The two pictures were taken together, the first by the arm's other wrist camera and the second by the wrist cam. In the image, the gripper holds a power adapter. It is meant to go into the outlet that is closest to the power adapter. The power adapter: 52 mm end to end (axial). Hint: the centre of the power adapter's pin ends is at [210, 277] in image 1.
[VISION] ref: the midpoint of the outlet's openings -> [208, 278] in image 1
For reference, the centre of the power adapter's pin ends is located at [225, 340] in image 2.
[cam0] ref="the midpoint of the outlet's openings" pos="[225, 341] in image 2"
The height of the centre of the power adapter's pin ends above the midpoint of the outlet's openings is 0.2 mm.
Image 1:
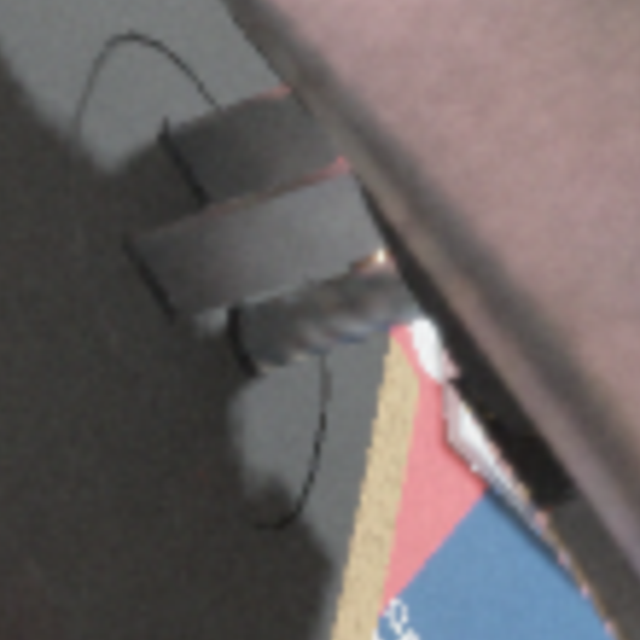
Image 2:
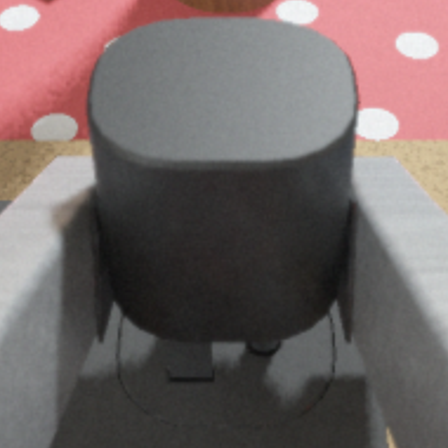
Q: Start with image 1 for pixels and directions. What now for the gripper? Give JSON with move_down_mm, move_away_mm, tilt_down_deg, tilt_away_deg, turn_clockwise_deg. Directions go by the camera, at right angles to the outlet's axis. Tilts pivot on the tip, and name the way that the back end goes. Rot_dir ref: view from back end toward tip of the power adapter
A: {"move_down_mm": 0.0, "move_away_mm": 0.0, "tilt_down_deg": 0, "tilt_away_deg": 0, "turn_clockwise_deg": 0}
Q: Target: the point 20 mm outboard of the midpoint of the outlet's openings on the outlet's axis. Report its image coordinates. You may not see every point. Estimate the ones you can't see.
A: [469, 188]
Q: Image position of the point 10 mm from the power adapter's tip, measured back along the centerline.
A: [338, 234]
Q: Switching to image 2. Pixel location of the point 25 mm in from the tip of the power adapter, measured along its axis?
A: [224, 234]
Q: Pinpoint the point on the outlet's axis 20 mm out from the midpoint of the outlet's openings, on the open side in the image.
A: [224, 258]
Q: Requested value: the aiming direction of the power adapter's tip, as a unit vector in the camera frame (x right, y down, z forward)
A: [0.00, 0.73, 0.68]
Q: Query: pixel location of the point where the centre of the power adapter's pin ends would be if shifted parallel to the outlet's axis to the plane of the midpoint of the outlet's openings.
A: [226, 341]
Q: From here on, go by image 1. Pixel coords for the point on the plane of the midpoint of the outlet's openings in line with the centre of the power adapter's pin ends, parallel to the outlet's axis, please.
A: [208, 278]
